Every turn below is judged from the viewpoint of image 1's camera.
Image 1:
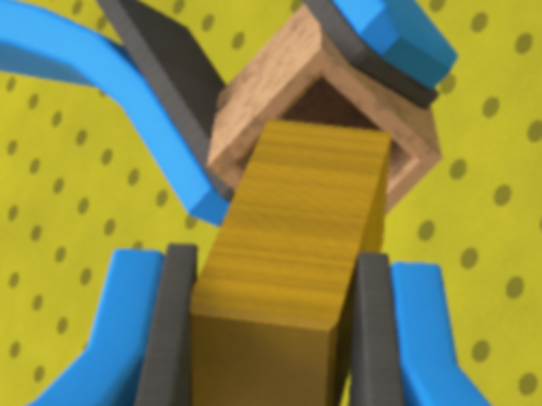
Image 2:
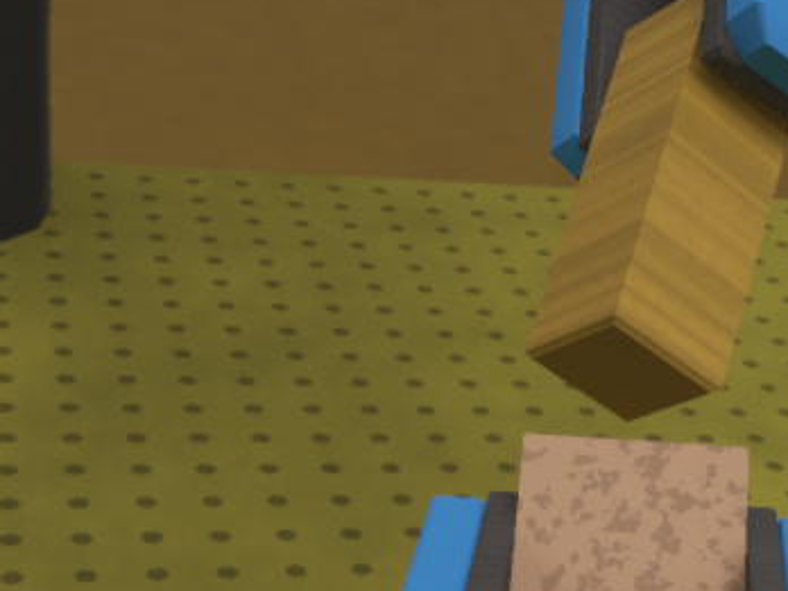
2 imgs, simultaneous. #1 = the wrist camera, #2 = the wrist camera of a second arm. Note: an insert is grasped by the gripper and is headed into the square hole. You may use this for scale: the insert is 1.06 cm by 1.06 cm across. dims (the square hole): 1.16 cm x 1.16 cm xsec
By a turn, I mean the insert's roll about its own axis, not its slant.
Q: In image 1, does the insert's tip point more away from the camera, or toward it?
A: Away
